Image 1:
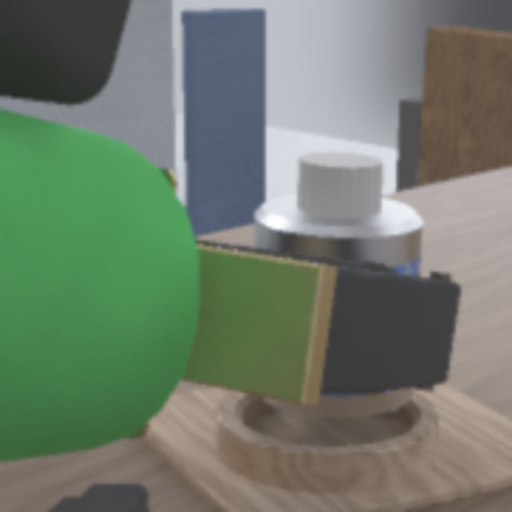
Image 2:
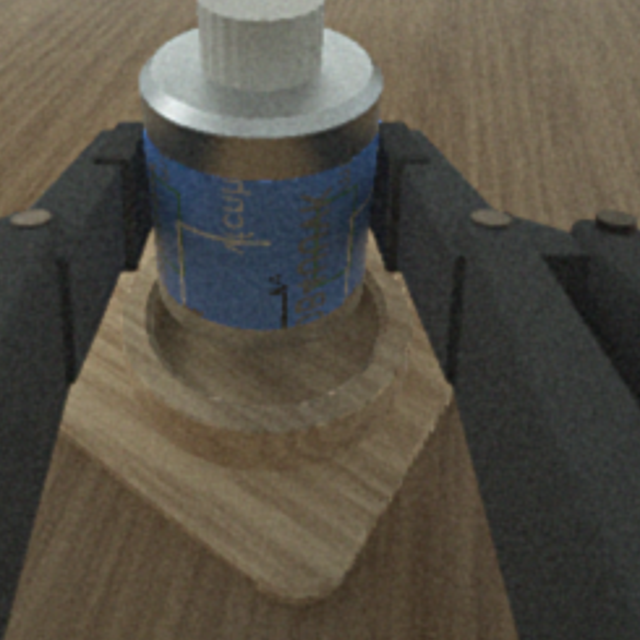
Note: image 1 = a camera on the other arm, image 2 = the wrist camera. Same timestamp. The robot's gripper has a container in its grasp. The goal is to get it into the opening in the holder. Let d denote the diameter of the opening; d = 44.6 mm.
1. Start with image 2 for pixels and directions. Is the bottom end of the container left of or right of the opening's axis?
Left
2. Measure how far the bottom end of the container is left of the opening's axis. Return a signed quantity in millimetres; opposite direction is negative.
+1.0
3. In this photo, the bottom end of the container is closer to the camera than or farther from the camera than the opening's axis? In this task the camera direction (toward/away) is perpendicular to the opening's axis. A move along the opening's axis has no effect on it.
Farther
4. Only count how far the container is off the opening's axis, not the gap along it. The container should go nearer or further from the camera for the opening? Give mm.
Nearer, 5.2 mm.
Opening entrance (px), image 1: (328,410)
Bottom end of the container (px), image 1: (334,395)
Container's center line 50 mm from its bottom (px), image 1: (339,203)
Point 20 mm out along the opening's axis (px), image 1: (330,336)
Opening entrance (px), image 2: (266,305)
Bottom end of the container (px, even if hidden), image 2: (261,278)
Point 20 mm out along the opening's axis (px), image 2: (266,226)
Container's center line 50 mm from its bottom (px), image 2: (261,55)
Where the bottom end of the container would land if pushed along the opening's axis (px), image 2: (261,286)
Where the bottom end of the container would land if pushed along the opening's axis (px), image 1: (334,403)
